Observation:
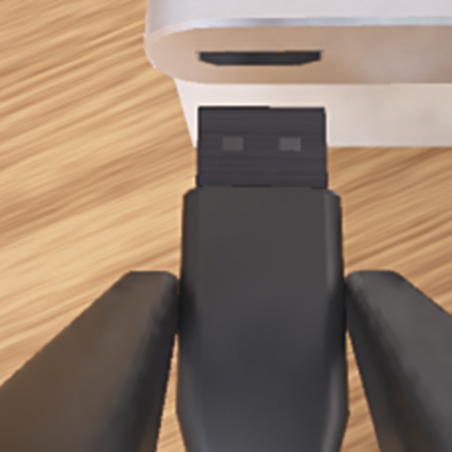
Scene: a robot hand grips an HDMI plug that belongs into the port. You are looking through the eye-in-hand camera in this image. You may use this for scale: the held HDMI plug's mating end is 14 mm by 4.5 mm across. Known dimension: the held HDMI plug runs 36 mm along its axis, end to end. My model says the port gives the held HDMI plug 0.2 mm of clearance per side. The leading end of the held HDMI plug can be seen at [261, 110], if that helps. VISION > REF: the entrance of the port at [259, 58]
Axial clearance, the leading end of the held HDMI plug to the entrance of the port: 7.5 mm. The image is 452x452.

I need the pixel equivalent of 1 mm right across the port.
8.4
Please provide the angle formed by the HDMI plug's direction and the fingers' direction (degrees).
66
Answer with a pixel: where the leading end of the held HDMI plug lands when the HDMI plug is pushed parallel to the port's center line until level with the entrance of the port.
[260, 47]
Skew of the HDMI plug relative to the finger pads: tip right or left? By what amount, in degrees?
1° right
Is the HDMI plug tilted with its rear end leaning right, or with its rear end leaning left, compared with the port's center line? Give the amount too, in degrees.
1° left
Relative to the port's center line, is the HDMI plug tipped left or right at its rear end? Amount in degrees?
1° left
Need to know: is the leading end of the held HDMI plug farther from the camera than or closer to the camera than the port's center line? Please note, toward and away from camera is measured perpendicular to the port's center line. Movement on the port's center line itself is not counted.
Closer
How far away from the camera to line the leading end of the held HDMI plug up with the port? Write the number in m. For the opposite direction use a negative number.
0.0035
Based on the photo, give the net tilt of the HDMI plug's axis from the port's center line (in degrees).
2
